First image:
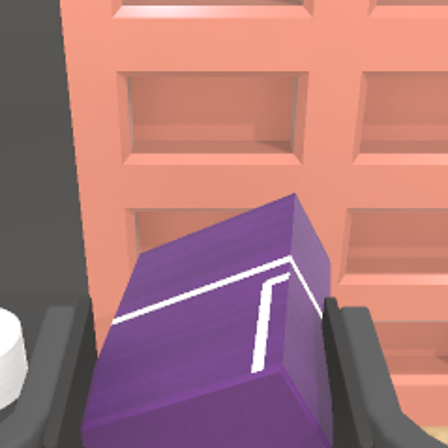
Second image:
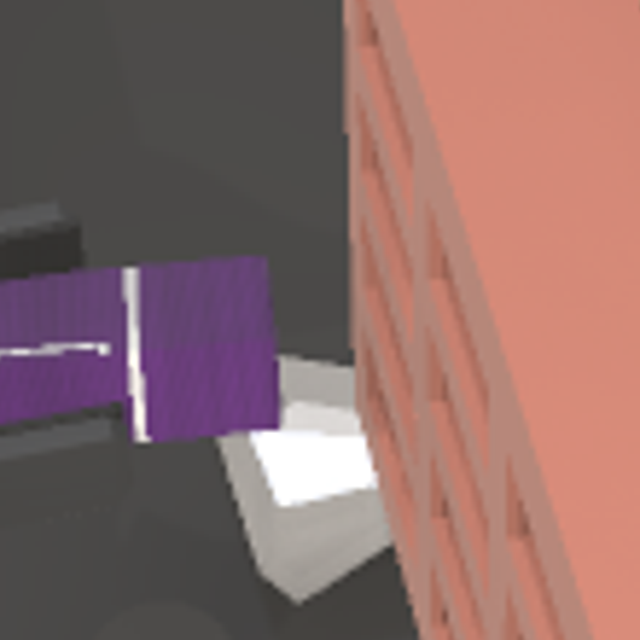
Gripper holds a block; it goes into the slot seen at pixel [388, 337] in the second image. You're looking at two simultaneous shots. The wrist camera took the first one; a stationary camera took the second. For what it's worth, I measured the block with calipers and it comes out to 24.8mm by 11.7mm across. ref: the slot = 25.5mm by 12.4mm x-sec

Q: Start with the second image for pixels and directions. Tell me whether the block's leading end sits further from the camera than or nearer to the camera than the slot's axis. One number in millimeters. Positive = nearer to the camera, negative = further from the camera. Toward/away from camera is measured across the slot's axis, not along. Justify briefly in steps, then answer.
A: The second image: leading end at [275, 340], slot at [388, 337]
The first image: leading end at [233, 254], slot at [211, 247]
Let g be the gap along the axis, d the offset away from the second image's camera, and s the offset downward in the second image
s ≈ -2.2 mm
In the second image it looks 13.2 mm out along the axis: 0.99 g + 0.13 d = 13.2
In the first image it looks 3.1 mm across the axis (right is positive): -0.61 d + 0.79 s = 3.1
Solving: g = 14.4 mm, d = -7.9 mm
Answer: 7.9
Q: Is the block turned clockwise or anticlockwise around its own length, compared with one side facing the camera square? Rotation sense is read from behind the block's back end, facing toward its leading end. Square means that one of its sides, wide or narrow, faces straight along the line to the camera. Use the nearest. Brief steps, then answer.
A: Across its leading end, its midline runs from [272, 299] to [278, 381]
Square to the camera, that would run from [271, 295] to [279, 386]
So it's rolled about 24° clockwise
Answer: clockwise
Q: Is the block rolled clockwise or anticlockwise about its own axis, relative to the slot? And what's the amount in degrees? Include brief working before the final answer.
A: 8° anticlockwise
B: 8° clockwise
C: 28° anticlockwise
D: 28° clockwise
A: Across its leading end, its midline runs from [272, 299] to [278, 381]
Matched to the slot, that would run from [273, 312] to [277, 368]
So it's rolled about 28° anticlockwise
Answer: C
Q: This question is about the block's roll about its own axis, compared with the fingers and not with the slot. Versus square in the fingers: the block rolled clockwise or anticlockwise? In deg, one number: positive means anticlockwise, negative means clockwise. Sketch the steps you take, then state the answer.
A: Across its leading end, its midline runs from [272, 299] to [278, 381]
Square in the fingers, that would run from [273, 312] to [277, 368]
So it's rolled about 28° anticlockwise
Answer: 28
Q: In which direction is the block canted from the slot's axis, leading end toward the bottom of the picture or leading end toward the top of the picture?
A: down
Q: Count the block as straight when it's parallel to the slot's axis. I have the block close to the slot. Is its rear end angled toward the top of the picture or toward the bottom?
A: Top
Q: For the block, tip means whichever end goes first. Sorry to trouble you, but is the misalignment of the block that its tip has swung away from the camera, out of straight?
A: No
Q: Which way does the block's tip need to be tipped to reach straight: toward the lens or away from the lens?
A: Away from the lens, by 6°.
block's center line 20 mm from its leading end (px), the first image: [215, 345]
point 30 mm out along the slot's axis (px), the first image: [212, 369]
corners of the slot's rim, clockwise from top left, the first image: [133, 215], [290, 215], [286, 278], [137, 278]
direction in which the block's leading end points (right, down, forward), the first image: [0.14, -0.51, 0.85]
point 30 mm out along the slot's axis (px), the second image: [144, 384]
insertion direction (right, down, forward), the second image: [0.97, -0.18, 0.17]
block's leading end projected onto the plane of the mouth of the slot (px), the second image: [393, 318]
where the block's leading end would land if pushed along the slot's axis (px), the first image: [230, 207]
